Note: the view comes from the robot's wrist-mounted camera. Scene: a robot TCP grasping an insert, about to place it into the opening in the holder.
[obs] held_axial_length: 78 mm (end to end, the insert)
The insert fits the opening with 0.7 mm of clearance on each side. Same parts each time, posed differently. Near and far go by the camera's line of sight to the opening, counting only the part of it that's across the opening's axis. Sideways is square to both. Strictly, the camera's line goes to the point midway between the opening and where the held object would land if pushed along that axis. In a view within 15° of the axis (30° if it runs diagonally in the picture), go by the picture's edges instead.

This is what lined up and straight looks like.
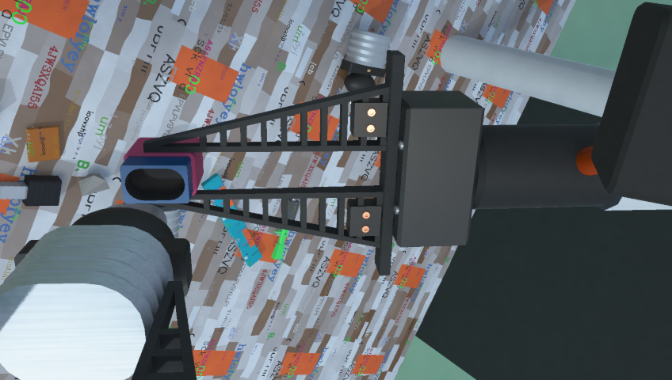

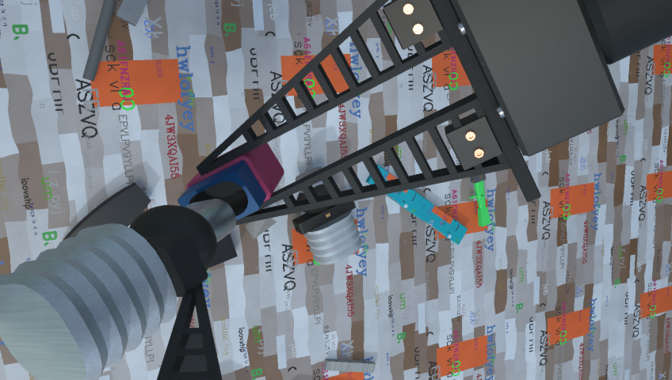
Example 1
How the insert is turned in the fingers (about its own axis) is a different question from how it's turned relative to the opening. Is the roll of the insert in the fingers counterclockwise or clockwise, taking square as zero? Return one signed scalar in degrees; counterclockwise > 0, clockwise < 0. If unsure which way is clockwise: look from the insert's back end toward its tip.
25
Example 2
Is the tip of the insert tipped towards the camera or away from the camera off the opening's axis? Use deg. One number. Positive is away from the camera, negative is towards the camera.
-16
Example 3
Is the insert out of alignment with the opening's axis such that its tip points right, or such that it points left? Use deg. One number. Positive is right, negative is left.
15
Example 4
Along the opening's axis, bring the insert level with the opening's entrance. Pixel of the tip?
[222, 202]
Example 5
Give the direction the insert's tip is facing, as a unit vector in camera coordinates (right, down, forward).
[0.50, -0.41, 0.77]

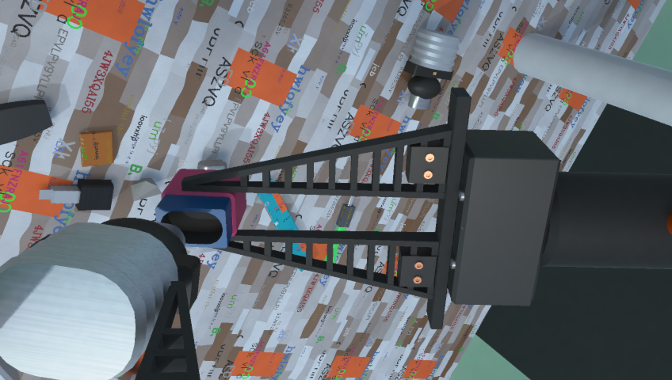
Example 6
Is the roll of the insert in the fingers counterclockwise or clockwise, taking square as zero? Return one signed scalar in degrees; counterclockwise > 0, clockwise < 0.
-8
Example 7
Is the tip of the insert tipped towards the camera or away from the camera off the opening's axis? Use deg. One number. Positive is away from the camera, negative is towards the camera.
10
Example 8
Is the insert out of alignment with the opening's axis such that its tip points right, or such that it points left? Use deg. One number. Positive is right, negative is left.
6
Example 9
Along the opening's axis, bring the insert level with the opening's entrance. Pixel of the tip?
[166, 220]
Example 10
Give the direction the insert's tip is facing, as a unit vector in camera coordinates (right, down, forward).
[0.04, -0.23, 0.97]

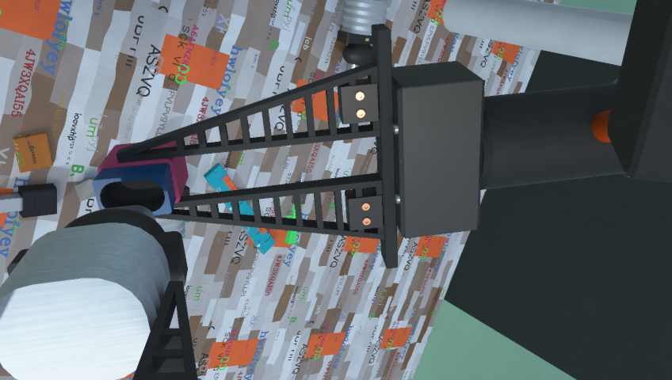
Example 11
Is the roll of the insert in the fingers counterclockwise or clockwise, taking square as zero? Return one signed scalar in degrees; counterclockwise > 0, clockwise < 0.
5
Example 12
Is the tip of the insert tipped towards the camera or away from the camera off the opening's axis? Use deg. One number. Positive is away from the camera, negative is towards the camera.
5
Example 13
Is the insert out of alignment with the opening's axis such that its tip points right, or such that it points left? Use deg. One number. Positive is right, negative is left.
-1
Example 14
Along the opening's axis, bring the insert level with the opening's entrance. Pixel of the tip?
[133, 202]
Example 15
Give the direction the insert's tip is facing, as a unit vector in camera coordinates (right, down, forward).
[-0.15, -0.36, 0.92]

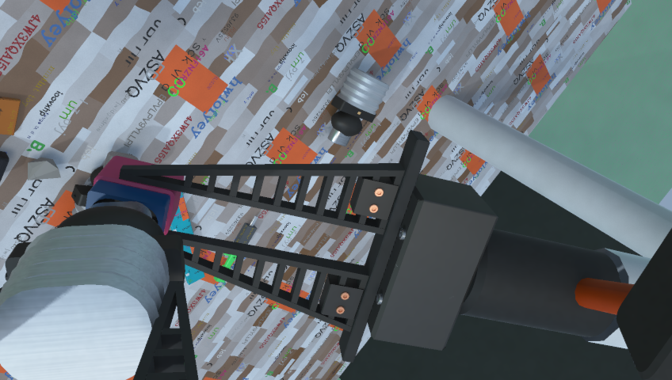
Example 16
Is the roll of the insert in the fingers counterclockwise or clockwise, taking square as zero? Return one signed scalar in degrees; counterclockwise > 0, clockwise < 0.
0
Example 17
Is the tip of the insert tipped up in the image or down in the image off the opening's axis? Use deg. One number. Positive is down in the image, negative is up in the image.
-2
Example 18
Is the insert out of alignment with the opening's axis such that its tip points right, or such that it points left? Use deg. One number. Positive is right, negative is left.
-6
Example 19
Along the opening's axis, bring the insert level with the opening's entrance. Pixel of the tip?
[119, 216]
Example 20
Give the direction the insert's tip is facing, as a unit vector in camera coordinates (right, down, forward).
[-0.17, -0.40, 0.90]
